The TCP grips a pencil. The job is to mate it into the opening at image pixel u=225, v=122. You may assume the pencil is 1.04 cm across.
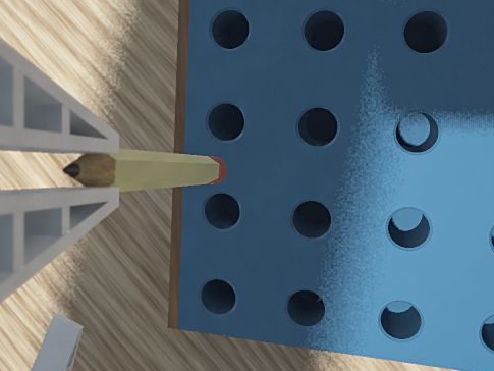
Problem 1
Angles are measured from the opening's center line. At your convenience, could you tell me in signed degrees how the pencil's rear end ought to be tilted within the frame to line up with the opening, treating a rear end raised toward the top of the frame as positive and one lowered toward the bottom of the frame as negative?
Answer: -6°
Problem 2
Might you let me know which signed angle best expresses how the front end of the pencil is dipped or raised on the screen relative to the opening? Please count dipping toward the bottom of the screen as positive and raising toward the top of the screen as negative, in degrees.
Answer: +6°
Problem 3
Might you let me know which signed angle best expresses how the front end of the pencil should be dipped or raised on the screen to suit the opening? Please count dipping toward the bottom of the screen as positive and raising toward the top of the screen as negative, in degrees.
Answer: -6°
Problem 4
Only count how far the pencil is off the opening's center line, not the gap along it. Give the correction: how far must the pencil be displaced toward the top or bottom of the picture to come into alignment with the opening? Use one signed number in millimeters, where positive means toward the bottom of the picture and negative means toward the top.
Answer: -18 mm
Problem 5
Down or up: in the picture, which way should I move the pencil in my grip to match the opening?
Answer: up
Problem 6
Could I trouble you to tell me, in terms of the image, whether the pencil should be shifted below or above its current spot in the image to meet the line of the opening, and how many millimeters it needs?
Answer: Above, 18 mm
